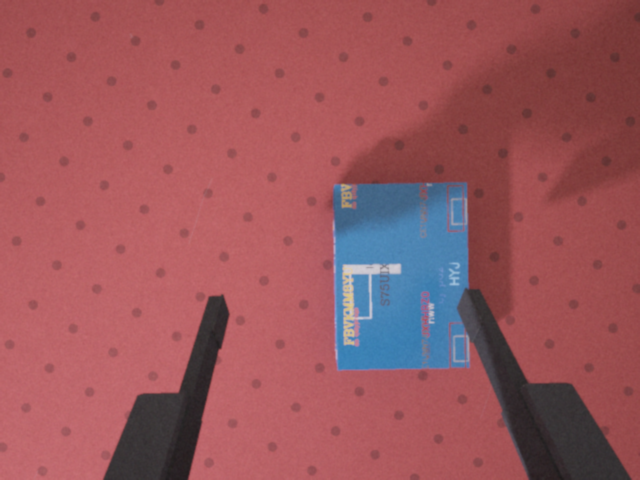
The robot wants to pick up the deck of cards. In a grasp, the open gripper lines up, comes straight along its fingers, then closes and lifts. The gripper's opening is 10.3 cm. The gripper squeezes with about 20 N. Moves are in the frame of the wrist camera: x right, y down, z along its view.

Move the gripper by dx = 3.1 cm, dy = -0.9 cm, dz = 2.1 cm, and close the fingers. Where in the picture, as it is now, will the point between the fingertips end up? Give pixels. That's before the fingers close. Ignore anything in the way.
[400, 275]

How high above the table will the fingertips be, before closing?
1.7 cm

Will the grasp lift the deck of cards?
Yes.

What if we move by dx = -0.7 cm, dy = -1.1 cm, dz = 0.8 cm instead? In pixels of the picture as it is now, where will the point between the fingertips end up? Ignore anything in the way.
[326, 274]

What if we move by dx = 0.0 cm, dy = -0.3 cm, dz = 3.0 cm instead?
[339, 285]

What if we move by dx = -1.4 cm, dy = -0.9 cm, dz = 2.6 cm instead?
[312, 274]

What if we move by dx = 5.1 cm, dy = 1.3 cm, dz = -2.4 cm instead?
[487, 349]
